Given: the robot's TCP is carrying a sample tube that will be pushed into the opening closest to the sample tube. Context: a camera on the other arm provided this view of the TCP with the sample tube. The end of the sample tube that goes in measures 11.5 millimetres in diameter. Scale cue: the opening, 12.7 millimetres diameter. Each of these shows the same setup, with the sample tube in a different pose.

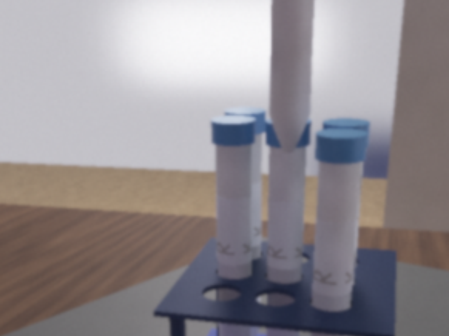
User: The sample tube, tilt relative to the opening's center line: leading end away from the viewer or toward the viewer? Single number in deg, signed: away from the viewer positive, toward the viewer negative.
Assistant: -1

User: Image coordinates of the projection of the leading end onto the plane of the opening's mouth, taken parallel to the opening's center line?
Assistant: (284,295)

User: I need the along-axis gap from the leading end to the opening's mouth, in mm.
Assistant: 45

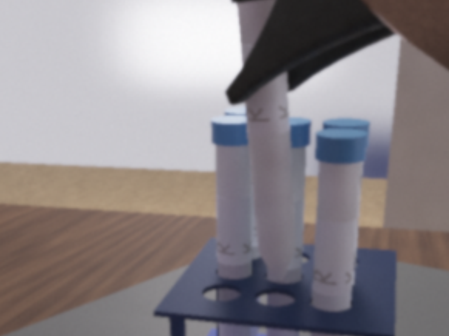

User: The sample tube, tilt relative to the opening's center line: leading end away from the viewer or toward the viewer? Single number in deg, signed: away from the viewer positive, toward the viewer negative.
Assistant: 3

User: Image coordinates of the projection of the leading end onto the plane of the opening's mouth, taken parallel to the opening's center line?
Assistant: (278,299)

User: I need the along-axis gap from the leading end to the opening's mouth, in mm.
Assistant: 7

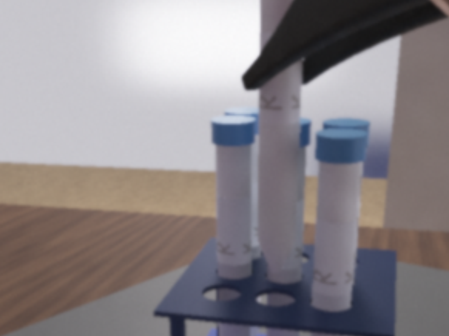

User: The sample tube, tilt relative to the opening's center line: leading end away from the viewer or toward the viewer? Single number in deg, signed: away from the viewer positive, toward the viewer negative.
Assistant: 0

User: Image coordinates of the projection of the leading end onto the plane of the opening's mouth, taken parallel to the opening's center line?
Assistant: (275,296)

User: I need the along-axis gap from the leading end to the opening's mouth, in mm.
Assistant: 9

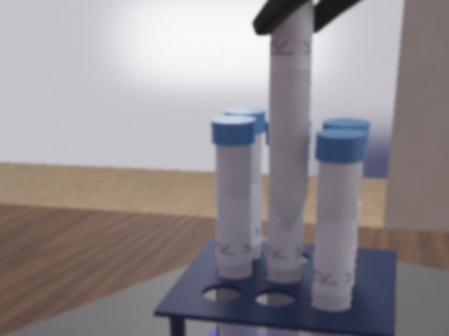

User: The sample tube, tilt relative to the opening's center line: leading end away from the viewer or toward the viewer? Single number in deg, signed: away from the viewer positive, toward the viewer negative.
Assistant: -2

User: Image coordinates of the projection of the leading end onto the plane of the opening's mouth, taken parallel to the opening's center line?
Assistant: (285,297)

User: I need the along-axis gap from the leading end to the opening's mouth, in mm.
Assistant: 22

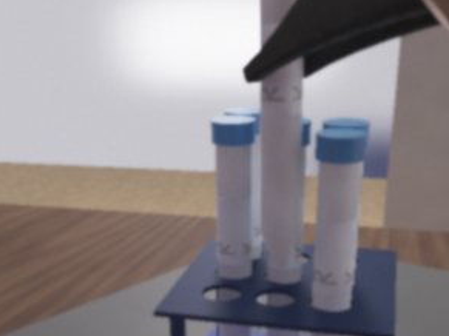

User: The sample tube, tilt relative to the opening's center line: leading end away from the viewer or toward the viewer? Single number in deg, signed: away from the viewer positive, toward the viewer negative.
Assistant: -1

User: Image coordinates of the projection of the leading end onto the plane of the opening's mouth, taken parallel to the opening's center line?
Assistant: (279,299)

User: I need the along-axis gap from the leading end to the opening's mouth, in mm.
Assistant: 11

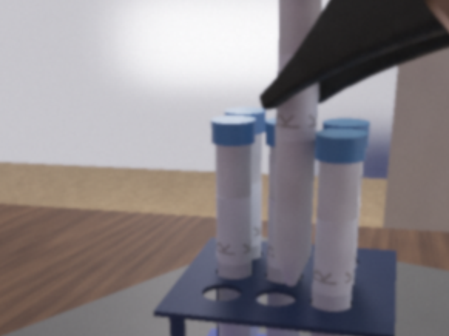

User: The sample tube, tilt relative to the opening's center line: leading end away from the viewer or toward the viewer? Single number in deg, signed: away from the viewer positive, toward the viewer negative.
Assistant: 0

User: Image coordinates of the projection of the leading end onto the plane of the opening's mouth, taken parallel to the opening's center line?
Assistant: (290,292)

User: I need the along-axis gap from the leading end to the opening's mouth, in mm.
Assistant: 3

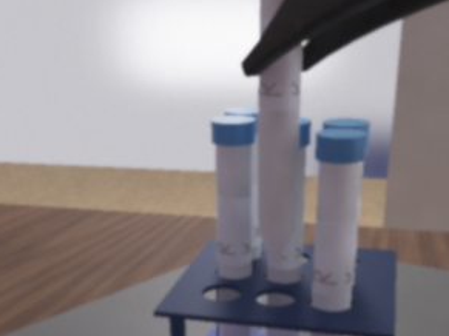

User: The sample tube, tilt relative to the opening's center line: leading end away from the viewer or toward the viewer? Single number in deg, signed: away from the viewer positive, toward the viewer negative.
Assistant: 0

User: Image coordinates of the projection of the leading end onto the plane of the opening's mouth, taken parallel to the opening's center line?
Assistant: (275,296)

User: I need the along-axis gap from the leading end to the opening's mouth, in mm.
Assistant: 12

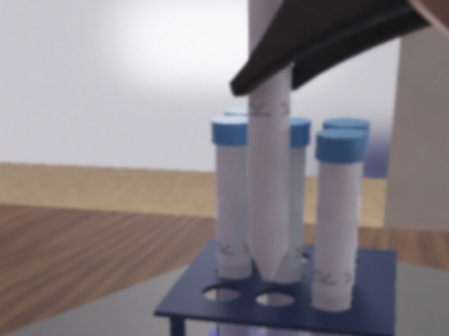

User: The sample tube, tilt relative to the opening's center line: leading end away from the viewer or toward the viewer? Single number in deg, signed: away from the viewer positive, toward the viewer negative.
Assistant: 0

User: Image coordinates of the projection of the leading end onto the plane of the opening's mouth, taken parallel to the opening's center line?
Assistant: (267,301)

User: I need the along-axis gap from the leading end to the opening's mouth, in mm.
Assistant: 8
